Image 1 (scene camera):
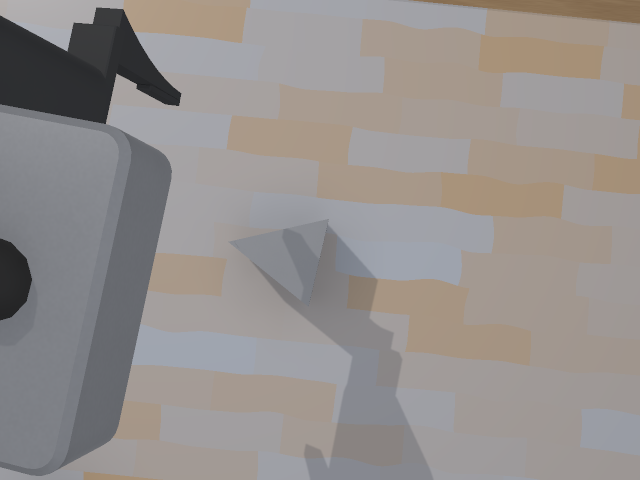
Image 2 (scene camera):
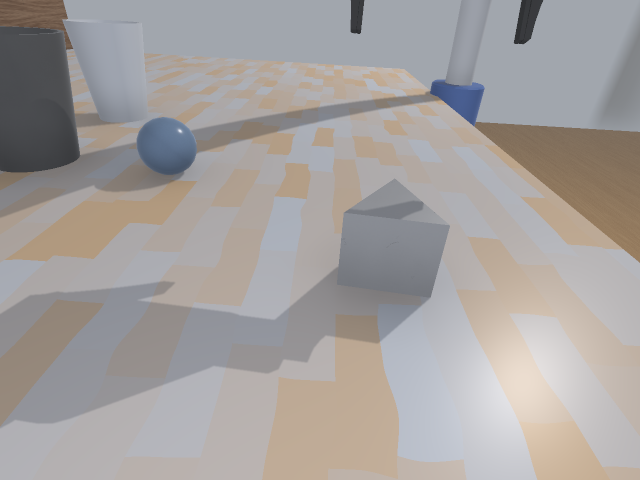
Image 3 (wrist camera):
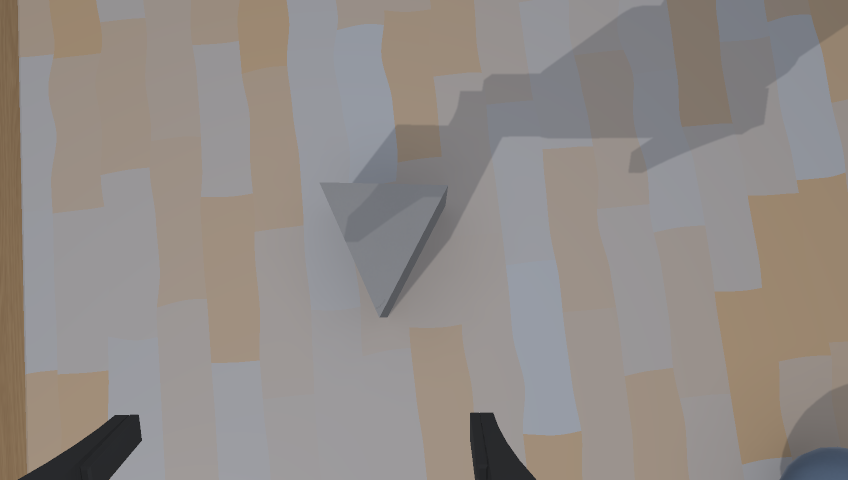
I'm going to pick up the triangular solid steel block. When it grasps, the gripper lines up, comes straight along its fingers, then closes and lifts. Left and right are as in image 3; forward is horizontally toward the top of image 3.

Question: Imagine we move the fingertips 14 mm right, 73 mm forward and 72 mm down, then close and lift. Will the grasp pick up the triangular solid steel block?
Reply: Yes.

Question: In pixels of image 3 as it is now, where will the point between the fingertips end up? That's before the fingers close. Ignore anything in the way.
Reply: [389, 184]

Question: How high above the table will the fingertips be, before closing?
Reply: 36 mm

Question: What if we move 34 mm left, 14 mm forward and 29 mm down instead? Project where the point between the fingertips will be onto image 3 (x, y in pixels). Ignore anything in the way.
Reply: [207, 356]

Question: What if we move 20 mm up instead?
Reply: [284, 443]
